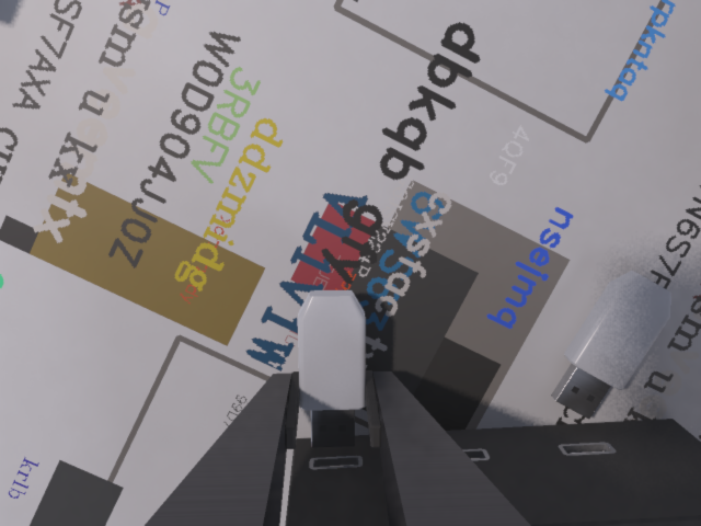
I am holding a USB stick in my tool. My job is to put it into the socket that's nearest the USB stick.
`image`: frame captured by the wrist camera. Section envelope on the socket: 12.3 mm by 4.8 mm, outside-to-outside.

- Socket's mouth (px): (336, 462)
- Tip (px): (333, 443)
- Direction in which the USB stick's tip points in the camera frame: [0.01, 0.98, 0.22]
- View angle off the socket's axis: 64°
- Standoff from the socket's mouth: 0.38 cm
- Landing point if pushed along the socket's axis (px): (333, 456)
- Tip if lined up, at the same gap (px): (335, 449)
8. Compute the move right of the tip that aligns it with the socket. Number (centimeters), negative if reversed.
0.05
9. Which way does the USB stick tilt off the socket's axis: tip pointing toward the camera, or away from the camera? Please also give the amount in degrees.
Away, 3°
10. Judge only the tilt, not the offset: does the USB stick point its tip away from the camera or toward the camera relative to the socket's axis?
Away
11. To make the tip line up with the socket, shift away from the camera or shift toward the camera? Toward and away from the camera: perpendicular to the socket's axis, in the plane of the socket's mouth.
Toward
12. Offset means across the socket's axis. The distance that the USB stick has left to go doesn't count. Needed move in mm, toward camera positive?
3.7 mm
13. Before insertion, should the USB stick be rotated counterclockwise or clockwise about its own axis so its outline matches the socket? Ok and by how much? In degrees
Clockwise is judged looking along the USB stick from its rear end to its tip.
0°
